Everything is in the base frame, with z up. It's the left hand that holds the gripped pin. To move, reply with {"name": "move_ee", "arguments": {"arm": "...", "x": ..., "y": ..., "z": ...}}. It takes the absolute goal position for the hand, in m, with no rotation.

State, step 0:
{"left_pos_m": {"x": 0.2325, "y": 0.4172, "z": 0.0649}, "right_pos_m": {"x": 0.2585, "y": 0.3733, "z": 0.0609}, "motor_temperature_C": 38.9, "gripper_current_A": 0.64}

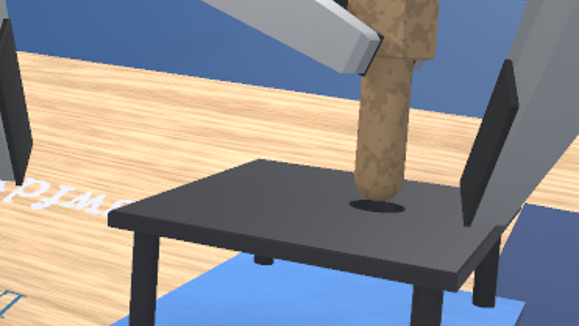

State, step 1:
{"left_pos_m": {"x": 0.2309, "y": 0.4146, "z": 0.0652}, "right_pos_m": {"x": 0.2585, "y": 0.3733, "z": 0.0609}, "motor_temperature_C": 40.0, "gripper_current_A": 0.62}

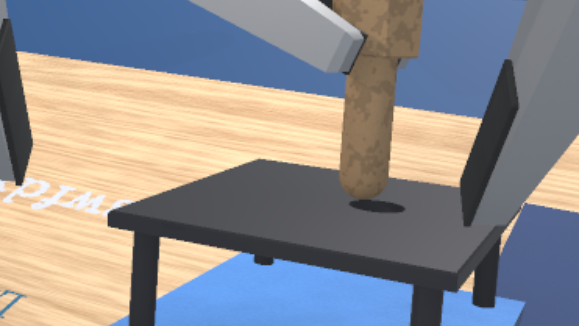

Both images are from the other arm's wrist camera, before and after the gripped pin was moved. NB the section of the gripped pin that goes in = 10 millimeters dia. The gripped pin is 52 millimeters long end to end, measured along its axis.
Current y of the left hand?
0.4146 m

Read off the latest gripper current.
0.62 A

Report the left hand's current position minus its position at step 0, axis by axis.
{"x": -0.0016, "y": -0.0026, "z": 0.0003}
